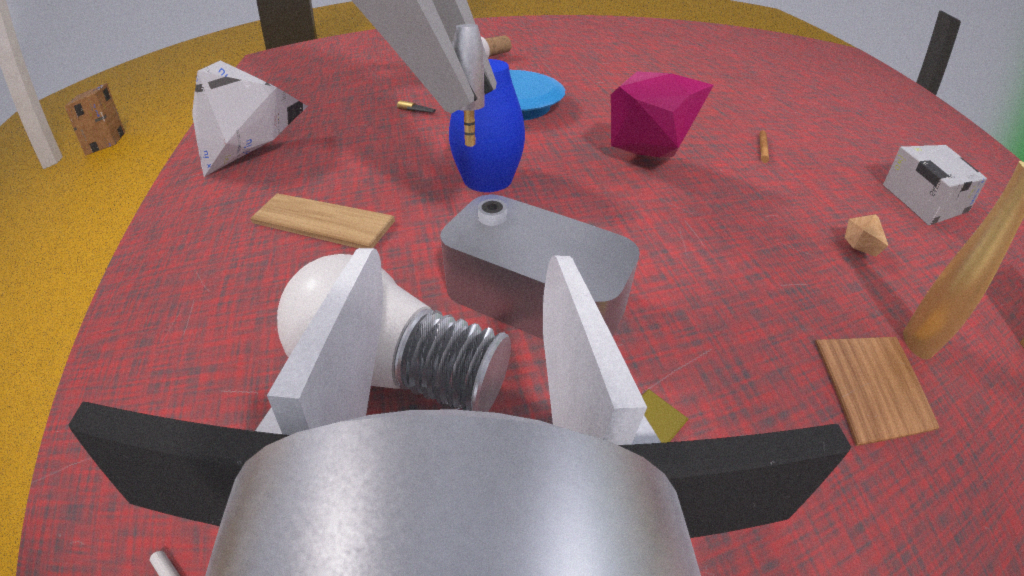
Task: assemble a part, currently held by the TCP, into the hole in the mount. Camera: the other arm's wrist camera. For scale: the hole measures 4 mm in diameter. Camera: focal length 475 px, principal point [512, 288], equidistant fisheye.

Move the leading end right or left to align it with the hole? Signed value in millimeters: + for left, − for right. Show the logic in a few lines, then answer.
Leading end at [470, 145], hole at [492, 206]
Gap along the axis ≈ 24.7 mm
Pushed straight in, it lands at [473, 205]
Its miss has a component of 19.1 px left
Scale that way ≈ 2.76 px/mm
Offset = 19.1 / 2.76 = 6.9 mm
Final answer: -6.9
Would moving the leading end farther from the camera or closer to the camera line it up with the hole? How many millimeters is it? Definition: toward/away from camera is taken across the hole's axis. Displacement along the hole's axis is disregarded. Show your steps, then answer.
Leading end at [470, 145], hole at [492, 206]
Gap along the axis ≈ 24.7 mm
Pushed straight in, it lands at [473, 205]
Its miss has a component of 2.7 px farther from the camera
Scale that way ≈ 1.59 px/mm
Offset = 2.7 / 1.59 = 1.7 mm
Final answer: 1.7 mm closer
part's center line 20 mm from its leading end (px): [468, 88]
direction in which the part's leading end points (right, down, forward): [-0.01, 0.77, 0.64]
